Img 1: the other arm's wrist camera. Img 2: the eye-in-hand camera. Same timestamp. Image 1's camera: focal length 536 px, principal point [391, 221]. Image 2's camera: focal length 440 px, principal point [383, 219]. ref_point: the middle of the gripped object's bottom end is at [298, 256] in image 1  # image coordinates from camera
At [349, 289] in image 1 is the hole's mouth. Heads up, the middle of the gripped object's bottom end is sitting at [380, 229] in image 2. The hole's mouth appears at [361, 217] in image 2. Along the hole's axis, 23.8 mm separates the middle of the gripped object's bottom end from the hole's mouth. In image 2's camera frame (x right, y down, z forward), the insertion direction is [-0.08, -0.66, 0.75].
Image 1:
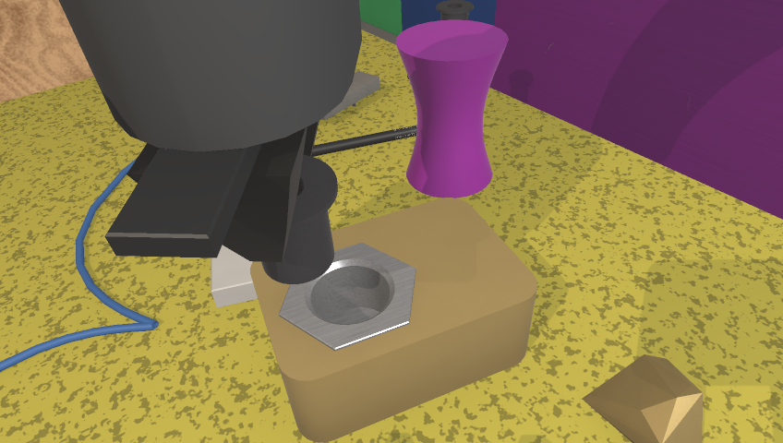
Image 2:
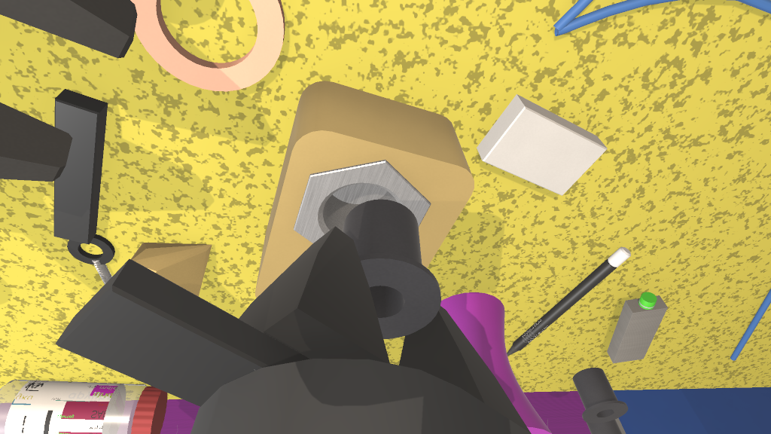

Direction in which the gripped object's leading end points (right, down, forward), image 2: [0.00, -0.63, 0.78]
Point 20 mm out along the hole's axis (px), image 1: [344, 251]
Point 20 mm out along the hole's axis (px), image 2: [363, 253]
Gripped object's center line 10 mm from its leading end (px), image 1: [293, 236]
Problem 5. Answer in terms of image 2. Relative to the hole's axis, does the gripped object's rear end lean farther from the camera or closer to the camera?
Closer
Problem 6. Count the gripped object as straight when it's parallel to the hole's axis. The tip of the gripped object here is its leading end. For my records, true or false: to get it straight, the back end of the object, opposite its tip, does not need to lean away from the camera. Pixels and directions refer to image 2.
False
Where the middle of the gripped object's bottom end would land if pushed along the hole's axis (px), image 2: [376, 186]
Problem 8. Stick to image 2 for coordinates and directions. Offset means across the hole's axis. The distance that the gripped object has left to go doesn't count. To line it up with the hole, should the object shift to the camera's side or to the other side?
the other side
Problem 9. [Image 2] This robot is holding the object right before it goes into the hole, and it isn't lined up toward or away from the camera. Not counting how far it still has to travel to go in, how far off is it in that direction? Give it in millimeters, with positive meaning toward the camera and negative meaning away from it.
+15.0 mm
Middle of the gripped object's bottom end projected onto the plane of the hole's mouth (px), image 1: [308, 302]
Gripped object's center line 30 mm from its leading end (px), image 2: [380, 297]
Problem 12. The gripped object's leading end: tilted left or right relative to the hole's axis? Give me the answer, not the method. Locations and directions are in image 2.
Right
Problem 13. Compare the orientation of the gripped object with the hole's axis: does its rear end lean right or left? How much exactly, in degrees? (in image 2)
Left, 4.3 degrees
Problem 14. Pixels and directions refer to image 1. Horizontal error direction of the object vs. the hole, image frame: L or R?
L
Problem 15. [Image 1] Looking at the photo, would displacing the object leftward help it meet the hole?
No
